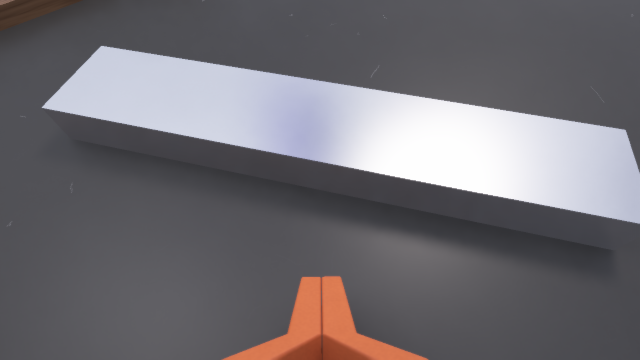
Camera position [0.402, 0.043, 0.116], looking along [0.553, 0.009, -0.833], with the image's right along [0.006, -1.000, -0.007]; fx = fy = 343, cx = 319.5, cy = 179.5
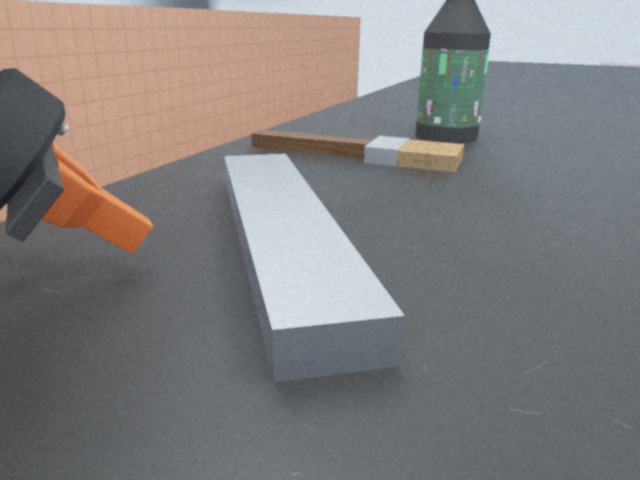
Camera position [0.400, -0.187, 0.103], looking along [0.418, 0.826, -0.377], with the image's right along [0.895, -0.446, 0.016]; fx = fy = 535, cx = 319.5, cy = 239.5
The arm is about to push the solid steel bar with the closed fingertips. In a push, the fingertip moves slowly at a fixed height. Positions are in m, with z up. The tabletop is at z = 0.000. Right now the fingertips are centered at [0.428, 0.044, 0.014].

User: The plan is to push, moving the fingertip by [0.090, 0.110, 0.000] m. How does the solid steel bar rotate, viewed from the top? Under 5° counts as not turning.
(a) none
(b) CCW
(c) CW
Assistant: c

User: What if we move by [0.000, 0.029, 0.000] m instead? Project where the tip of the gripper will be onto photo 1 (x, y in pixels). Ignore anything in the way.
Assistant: [221, 300]

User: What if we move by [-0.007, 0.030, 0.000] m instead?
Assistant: [213, 324]
